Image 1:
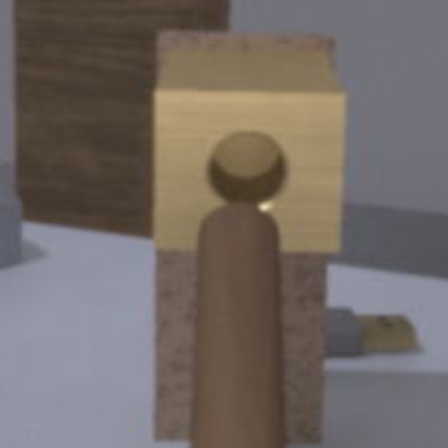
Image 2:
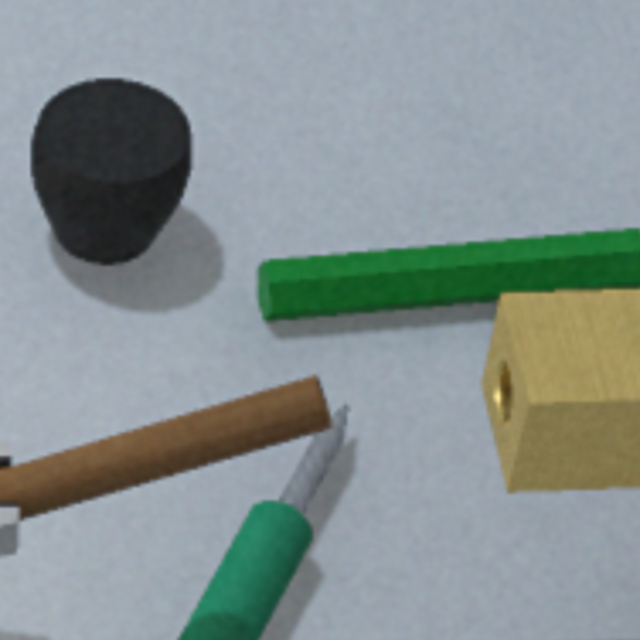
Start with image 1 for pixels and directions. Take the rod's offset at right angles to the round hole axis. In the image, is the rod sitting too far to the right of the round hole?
No

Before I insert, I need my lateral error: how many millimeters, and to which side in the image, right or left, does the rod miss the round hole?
1.5 mm, left

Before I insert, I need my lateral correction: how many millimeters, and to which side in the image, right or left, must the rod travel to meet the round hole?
1.5 mm, right

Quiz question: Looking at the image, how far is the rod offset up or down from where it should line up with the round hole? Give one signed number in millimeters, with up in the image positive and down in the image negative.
-2.1 mm

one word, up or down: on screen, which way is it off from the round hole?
down

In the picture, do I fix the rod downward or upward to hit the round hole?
Fix it upward in the picture.

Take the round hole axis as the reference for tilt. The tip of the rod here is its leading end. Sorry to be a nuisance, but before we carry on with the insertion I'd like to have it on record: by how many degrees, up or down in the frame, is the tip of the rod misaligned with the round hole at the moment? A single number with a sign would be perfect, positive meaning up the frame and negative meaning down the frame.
+22°
